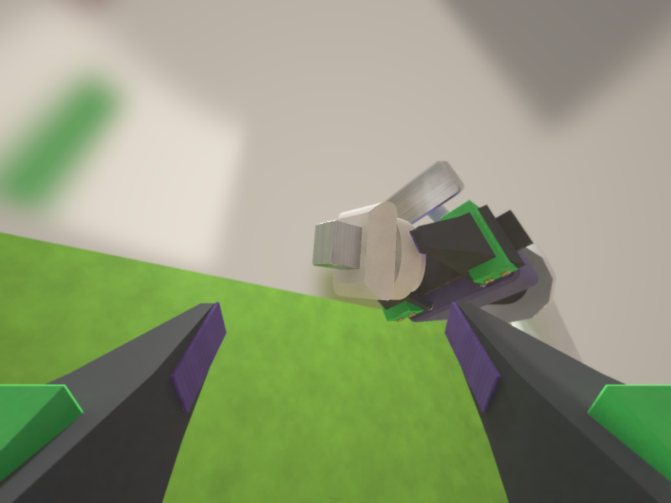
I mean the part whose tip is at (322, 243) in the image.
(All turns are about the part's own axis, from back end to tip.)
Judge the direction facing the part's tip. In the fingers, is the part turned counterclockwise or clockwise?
Clockwise
